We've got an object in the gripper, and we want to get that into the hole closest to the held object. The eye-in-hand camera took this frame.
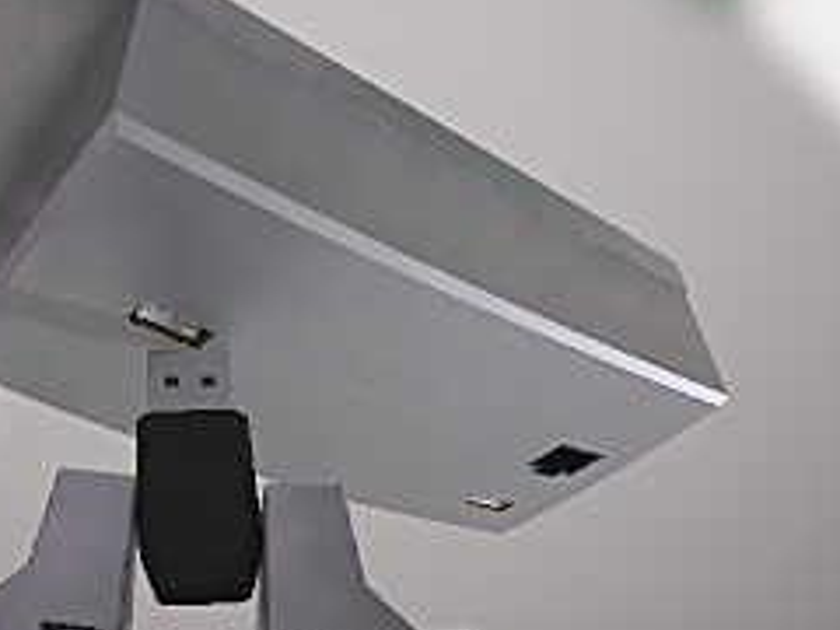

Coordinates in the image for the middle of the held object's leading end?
(187, 357)
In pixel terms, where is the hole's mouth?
(170, 326)
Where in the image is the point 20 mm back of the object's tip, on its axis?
(195, 477)
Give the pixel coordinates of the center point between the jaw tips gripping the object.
(200, 503)
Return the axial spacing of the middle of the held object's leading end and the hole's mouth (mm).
2
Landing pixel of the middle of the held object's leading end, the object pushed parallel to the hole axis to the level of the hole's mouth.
(188, 346)
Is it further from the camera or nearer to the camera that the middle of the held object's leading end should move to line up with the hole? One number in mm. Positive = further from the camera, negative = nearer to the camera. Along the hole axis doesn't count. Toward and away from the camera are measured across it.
-5
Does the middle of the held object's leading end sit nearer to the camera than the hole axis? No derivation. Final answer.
no
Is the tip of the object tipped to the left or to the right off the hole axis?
left
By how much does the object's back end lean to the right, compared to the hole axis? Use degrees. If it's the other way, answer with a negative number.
6
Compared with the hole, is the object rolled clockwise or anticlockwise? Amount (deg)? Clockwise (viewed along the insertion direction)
30 degrees anticlockwise
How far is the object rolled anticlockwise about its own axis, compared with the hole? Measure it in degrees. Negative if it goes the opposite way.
30
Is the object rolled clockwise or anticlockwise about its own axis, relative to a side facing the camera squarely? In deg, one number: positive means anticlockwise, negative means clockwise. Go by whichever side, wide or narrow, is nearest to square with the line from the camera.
-3
